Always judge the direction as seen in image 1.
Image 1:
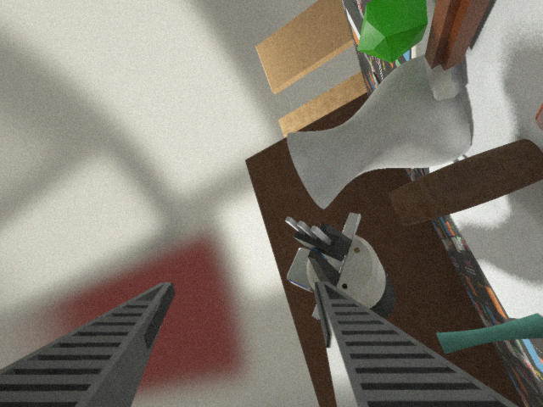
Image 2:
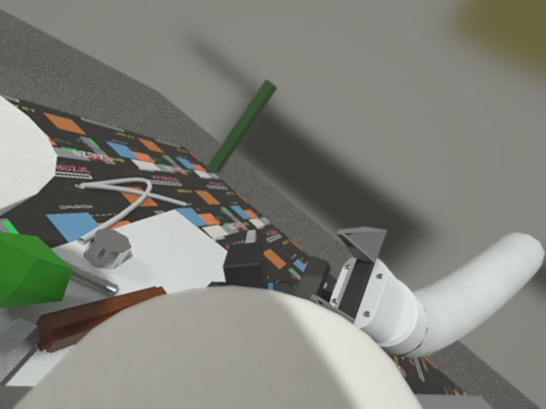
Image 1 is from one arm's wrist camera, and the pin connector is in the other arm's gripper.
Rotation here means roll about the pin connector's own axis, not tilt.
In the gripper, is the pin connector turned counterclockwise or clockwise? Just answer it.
clockwise

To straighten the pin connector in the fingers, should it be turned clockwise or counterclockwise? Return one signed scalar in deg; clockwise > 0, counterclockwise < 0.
-9
